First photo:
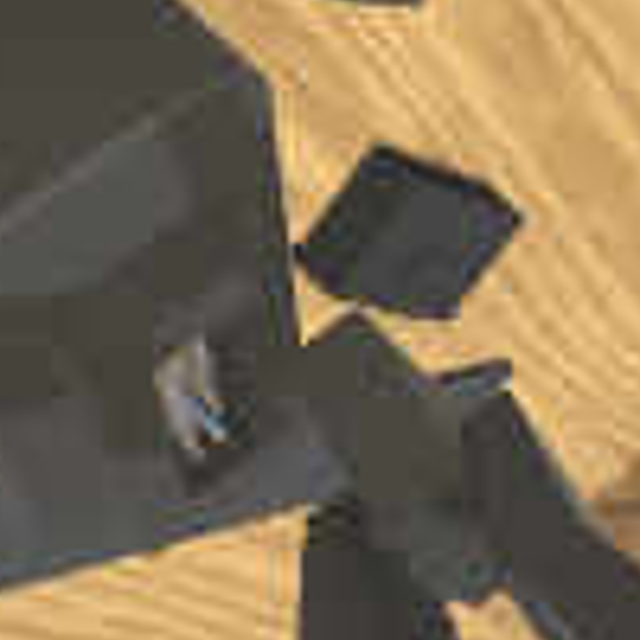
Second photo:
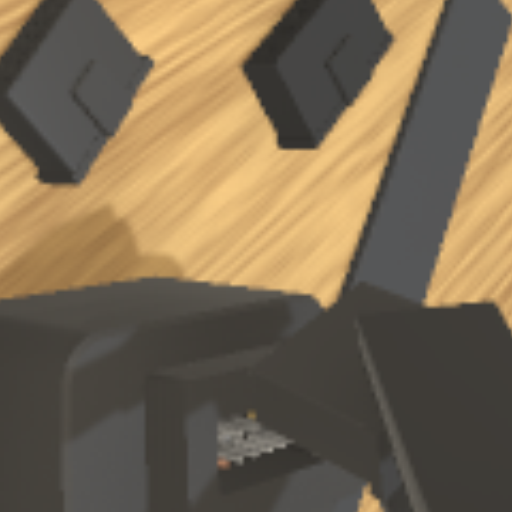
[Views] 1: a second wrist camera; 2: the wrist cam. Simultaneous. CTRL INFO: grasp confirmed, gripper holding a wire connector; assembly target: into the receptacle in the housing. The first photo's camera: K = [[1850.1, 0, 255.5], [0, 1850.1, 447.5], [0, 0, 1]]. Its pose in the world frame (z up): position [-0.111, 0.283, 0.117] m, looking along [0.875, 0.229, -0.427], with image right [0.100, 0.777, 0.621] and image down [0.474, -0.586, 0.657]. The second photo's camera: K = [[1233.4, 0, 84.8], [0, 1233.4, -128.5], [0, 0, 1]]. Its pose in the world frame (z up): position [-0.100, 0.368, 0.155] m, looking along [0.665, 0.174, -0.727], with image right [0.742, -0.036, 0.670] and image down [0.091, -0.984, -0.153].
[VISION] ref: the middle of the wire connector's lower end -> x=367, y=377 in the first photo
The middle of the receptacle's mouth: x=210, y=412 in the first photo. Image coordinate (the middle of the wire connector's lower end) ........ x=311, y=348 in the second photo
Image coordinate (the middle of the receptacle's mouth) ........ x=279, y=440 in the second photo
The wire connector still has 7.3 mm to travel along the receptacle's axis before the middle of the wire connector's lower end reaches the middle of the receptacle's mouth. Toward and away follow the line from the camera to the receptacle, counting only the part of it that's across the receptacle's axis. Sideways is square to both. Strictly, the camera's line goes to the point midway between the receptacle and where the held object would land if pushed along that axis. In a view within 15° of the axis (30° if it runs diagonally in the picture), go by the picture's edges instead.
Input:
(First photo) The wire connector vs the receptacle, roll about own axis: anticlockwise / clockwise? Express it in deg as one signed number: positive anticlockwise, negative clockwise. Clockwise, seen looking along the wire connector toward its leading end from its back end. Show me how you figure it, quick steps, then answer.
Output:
Across its leading end, its midline runs from x=329, y=403 to x=405, y=350
Matched to the receptacle, that would run from x=325, y=396 to x=408, y=358
So it's rolled about 22° anticlockwise
Answer: 22
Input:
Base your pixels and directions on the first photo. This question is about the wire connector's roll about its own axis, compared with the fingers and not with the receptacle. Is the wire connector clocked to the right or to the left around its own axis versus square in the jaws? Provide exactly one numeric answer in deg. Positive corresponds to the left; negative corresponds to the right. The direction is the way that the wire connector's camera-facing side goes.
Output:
-1
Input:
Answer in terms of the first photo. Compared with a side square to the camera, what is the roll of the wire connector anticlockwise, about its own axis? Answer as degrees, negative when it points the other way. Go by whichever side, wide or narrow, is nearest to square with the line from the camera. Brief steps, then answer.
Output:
Across its leading end, its midline runs from x=329, y=403 to x=405, y=350
Square to the camera, that would run from x=327, y=401 to x=407, y=353
So it's rolled about 8° anticlockwise
Answer: 8
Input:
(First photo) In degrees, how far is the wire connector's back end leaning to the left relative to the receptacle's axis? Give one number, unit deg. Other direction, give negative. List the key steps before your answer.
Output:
Leading end at x=367, y=377
10 mm back along its center line: x=417, y=462
If it were straight, that would be at x=439, y=448
The difference has a component of 24.9 px to the left
At about 11.2 px/mm, that's 24.9 / 11.2 = 2.2 mm
Its back end leans asin(2.2 / 10) = 13° that way, so its leading end points to the right
Answer: 13
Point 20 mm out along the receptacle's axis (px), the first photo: x=349, y=560
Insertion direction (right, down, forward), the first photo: [-0.62, -0.66, 0.43]
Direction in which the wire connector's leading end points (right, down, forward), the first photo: [-0.42, -0.78, 0.47]
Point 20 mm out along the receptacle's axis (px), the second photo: x=406, y=469
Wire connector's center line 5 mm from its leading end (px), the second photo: x=342, y=363
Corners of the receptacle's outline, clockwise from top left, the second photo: x=216, y=421, x=332, y=389, x=336, y=457, x=219, y=497
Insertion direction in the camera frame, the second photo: [-0.67, 0.15, 0.73]
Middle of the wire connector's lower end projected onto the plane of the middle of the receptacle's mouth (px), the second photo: x=268, y=342
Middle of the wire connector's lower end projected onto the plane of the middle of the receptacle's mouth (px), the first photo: x=316, y=327
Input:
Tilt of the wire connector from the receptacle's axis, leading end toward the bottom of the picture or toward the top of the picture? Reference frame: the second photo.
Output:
Up
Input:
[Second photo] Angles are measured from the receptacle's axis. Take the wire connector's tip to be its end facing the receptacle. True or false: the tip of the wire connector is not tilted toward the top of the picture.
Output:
False
